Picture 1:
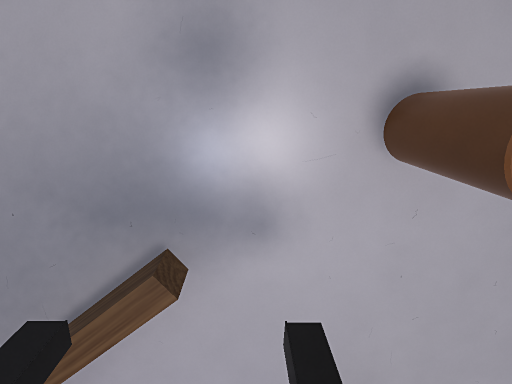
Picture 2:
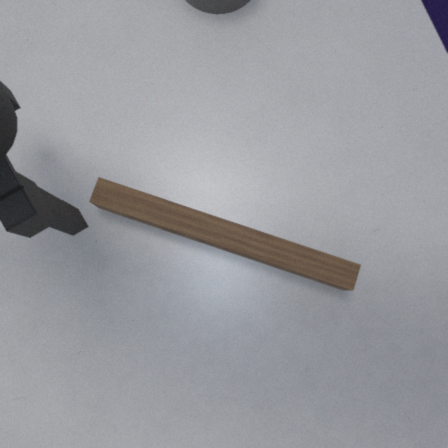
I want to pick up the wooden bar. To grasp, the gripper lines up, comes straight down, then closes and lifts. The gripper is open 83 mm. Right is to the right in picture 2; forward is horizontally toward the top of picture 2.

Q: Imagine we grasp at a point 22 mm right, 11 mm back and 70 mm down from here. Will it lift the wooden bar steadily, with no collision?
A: No
